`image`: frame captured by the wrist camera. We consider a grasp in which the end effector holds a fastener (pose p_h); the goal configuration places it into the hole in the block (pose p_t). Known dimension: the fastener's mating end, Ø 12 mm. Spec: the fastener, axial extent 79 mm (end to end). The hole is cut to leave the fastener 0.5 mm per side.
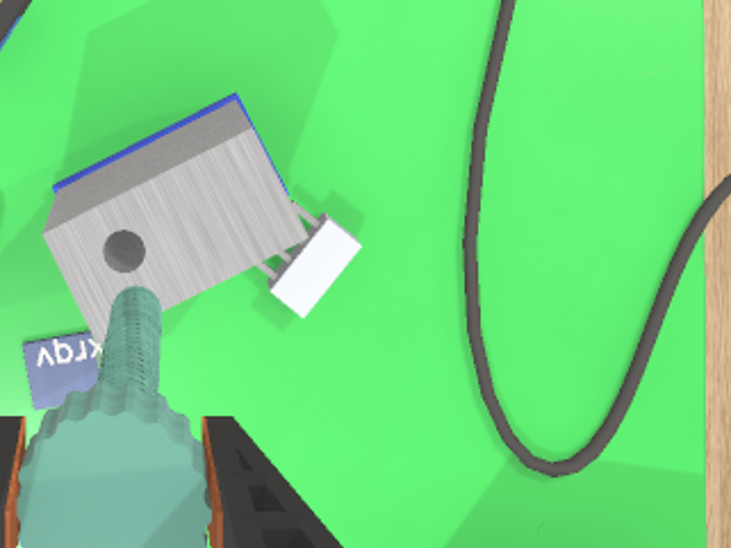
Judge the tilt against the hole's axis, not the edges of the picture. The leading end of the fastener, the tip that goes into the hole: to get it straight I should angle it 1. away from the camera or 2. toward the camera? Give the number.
2

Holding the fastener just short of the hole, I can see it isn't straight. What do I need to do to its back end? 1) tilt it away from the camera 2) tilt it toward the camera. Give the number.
1

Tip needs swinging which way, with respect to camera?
Toward the camera.

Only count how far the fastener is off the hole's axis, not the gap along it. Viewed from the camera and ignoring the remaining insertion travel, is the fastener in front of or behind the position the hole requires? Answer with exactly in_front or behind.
in_front

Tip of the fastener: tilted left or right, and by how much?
Right by 2°

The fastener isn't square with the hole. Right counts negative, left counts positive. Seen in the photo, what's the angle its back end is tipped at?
2°

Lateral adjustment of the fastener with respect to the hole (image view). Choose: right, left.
Left

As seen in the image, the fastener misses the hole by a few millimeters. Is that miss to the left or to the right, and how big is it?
To the right, 4.0 mm
